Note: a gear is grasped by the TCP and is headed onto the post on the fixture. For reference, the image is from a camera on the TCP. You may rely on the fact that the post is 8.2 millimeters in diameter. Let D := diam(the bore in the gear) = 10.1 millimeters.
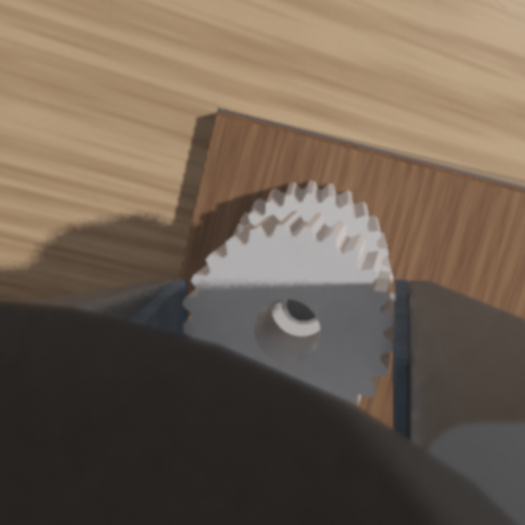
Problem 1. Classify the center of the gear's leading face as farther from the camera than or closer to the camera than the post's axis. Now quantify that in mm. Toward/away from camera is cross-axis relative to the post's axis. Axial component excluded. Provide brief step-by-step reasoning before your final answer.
Leading end at [301, 307], post at [304, 305]
Gap along the axis ≈ 4.8 mm
Pushed straight on, it lands at [302, 297]
Its miss has a component of 7.8 px closer to the camera
Scale that way ≈ 5.39 px/mm
Offset = 7.8 / 5.39 = 1.4 mm
Answer: 1.4 mm closer

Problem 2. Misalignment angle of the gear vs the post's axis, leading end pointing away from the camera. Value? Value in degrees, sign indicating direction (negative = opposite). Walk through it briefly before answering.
Leading end at [301, 307]
10 mm back along its center line: [289, 326]
If it were straight, that would be at [298, 331]
The difference has a component of 3.6 px closer to the camera
At about 6.04 px/mm, that's 3.6 / 6.04 = 0.6 mm
Its tail end leans asin(0.6 / 10) = 3° that way, so its leading end points farther from the camera
Answer: +3
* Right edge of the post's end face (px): [321, 306]
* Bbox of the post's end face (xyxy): [286, 288, 321, 321]
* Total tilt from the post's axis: 8°
